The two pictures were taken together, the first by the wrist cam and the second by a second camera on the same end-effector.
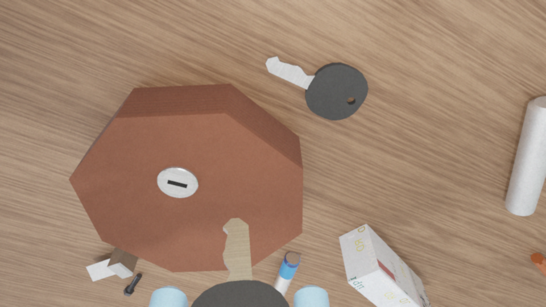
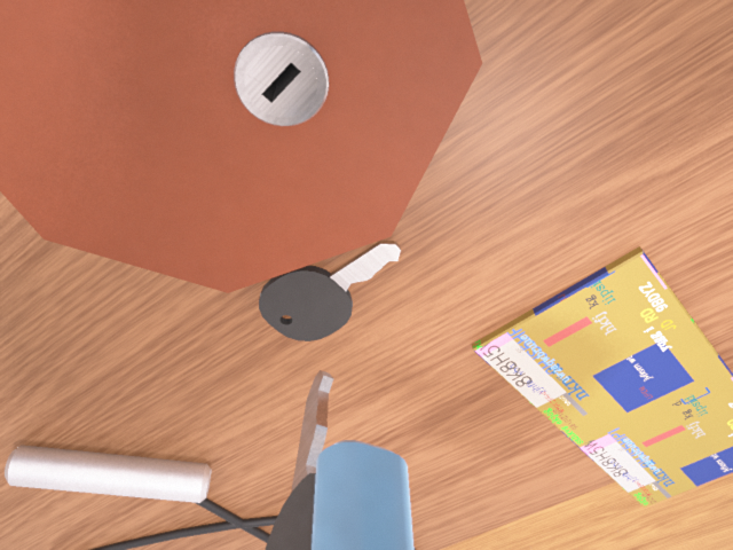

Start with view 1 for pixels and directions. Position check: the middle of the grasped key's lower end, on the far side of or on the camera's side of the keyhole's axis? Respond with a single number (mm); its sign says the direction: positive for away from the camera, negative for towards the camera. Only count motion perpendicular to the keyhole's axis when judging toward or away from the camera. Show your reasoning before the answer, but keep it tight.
View 1: tip at (235, 220), keyhole at (177, 184)
View 2: tip at (322, 375), keyhole at (281, 82)
Let g be the gap along the axis, d the offset away from view 1's camera, and s the offset to the right in view 1
s ≈ 23.4 mm
In view 1 it looks 6.6 mm out along the axis: 0.71 g + 0.71 d - 0.07 s = 6.6
In view 2 it looks 19.6 mm across the axis (right is positive): -0.93 d - 0.36 s = 19.6
Solving: g = 41.7 mm, d = -30.1 mm
=> -30.1
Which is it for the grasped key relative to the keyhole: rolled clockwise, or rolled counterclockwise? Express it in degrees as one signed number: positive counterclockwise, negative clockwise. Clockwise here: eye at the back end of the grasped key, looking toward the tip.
19
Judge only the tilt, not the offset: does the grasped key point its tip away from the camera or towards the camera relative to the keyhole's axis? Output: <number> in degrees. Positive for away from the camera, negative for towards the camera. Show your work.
Tip at (235, 220)
20 mm back along its center line: (237, 277)
If it were straight, that would be at (229, 276)
The difference has a component of 0.7 px away from the camera
At about 2.14 px/mm, that's 0.7 / 2.14 = 0.3 mm
Its back end leans asin(0.3 / 20) = 1° that way, so its tip points towards the camera
=> -1
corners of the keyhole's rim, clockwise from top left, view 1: (168, 179), (187, 184), (186, 188), (167, 183)
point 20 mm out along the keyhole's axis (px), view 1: (167, 217)
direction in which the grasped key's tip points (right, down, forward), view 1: [-0.11, -0.65, 0.76]
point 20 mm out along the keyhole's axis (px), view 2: (269, 126)
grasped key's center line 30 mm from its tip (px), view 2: (297, 542)
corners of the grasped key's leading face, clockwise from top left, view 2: (319, 369), (329, 373), (324, 380), (314, 377)
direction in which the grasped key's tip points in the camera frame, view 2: [0.06, -0.67, 0.74]
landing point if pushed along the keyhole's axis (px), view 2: (329, 240)
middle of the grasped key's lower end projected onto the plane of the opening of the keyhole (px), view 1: (242, 142)
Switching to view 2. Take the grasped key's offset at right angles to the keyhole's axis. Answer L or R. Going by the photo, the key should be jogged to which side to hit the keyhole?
L
